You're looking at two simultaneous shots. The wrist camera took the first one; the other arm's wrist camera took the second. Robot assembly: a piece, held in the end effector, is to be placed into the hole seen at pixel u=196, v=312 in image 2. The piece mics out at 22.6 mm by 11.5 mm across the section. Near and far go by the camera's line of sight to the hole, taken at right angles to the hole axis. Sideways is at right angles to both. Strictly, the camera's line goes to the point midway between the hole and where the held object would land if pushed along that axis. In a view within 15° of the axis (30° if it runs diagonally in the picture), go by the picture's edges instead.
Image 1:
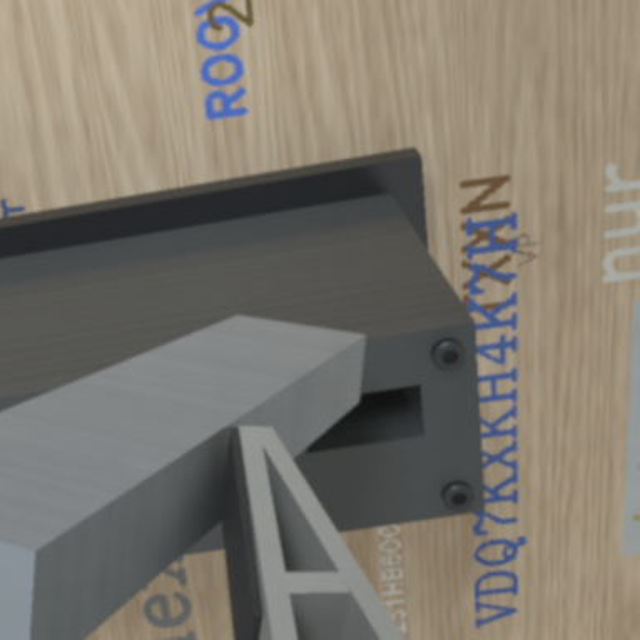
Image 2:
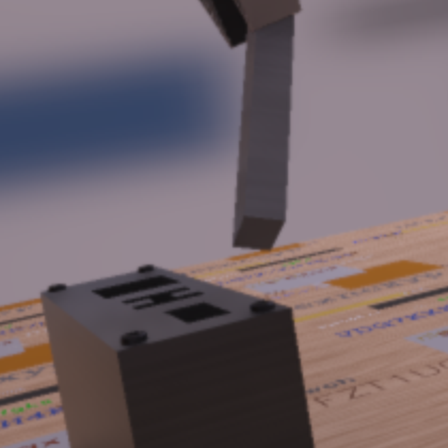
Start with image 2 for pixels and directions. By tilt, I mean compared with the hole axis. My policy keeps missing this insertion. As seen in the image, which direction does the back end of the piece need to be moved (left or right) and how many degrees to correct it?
Left, 13 degrees

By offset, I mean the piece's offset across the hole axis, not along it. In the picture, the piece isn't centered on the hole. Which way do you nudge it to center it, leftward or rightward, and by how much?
Leftward, 19.8 mm

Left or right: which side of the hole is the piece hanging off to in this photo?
right

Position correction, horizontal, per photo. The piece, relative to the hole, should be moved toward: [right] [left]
Left

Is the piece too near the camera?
No

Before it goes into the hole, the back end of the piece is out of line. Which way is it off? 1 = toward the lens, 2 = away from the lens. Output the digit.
2

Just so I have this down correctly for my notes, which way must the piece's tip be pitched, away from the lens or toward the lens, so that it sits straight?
Away
